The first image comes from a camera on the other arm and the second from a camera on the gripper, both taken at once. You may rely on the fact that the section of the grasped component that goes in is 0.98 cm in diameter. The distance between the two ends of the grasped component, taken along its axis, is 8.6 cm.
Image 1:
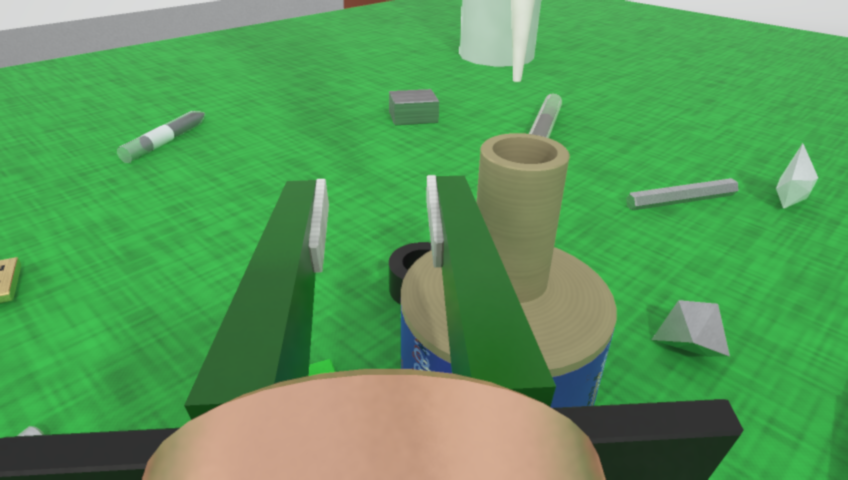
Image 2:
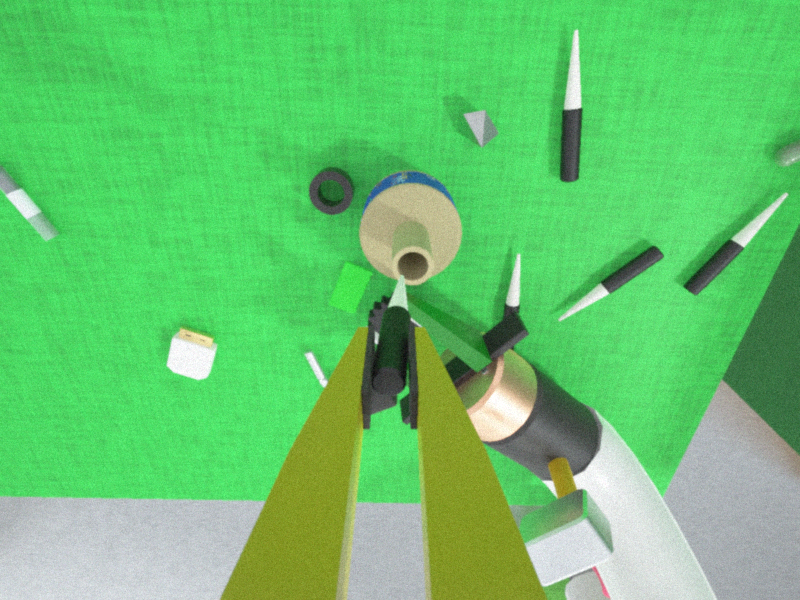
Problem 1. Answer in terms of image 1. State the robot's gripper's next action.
Tilt the grasped component's back end 2.1° right and 3.0° closer to the camera, pivoting on its tip. Shift the grasped component 4.0 mm right and 4.6 mm closer to the camera. Then slide it straight in.
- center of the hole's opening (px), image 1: (524, 150)
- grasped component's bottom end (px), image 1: (517, 80)
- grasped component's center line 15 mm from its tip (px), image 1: (521, 17)
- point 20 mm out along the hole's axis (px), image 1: (534, 73)
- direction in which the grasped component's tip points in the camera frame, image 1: [0.01, 0.87, 0.50]
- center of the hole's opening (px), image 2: (412, 266)
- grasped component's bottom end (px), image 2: (402, 276)
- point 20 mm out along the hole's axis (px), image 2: (413, 282)
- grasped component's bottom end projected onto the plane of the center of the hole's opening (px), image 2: (401, 263)
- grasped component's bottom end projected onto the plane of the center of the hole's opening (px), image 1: (510, 141)
